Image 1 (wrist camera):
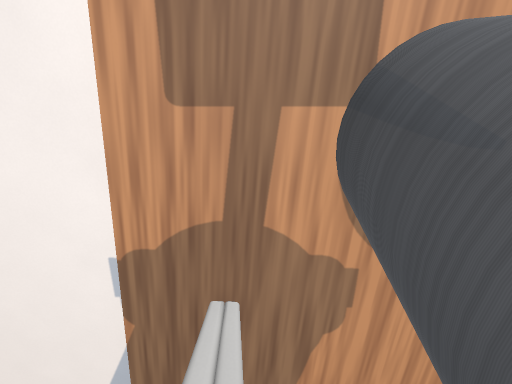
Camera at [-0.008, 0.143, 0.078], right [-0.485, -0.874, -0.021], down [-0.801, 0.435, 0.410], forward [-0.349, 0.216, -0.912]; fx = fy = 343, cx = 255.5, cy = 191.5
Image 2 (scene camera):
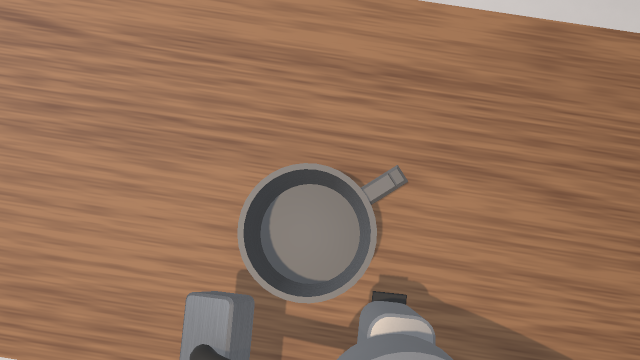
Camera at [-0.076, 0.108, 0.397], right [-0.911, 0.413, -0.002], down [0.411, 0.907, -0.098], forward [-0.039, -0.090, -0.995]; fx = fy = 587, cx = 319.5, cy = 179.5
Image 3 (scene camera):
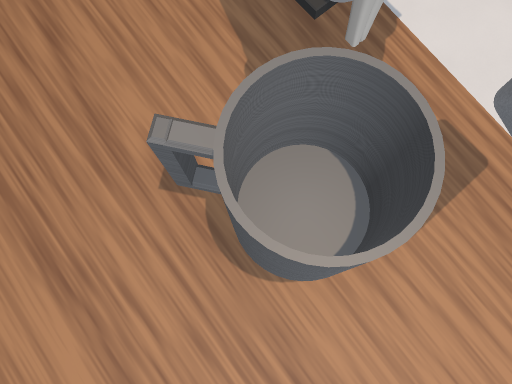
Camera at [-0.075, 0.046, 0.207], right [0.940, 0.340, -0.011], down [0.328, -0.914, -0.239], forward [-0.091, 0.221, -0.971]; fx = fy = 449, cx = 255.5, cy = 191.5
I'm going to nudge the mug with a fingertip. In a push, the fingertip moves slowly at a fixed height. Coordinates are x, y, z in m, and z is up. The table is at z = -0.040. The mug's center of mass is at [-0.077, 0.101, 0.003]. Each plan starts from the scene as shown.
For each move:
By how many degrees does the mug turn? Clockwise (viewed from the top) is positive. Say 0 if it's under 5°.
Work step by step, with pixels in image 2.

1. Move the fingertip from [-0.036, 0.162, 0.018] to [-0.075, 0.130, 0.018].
Center of mass: [316, 228]
Path: [297, 342] to [333, 270]
Looking along the push, its line passes 0.022 m right of the center of mass.
Pushing on the right turns it counterclockwise.
Answer: -15

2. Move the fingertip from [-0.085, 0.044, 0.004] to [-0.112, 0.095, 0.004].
Center of mass: [316, 228]
Path: [293, 146] to [360, 198]
Looking along the push, its line passes 0.034 m left of the center of mass.
Pushing on the left turns it clockwise.
Answer: 33

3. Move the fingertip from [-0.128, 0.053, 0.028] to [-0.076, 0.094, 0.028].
Center of mass: [316, 228]
Path: [359, 125] to [310, 217]
Looking along the push, its line passes 0.006 m right of the center of mass.
Pushing on the right turns it counterclockwise.
Answer: -13
